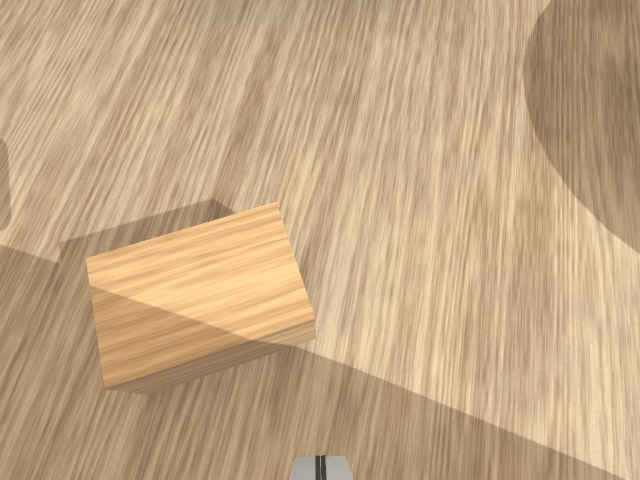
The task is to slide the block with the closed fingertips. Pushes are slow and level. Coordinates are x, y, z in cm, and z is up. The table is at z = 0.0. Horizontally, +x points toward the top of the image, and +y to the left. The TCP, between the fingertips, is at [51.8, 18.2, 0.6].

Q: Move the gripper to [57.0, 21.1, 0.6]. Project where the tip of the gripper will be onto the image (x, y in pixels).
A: [227, 279]

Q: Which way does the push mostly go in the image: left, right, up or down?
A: up

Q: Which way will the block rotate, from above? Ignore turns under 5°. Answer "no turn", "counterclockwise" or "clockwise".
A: counterclockwise

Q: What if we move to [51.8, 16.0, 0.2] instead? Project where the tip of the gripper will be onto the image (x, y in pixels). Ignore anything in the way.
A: [399, 462]
